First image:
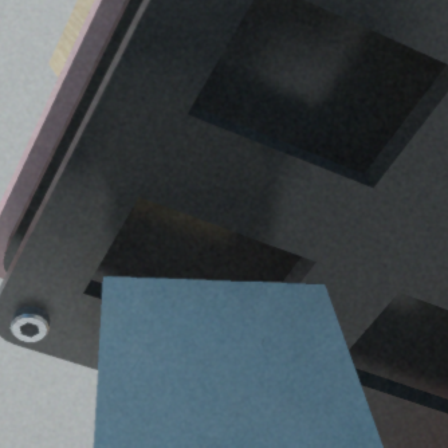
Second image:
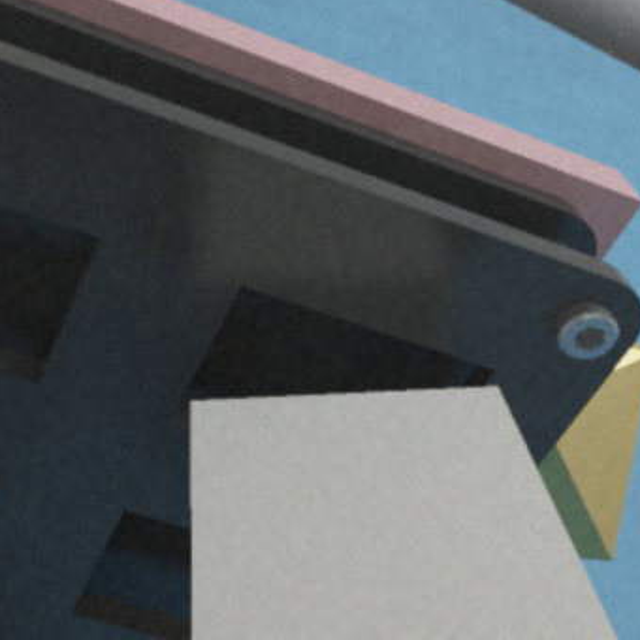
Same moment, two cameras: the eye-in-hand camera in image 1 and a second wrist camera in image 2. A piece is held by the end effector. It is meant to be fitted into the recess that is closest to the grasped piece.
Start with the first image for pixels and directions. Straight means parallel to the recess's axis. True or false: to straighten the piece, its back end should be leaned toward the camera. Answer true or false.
true

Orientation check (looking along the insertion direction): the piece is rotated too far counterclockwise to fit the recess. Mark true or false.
True

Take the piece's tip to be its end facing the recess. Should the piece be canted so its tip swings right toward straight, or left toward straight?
Left
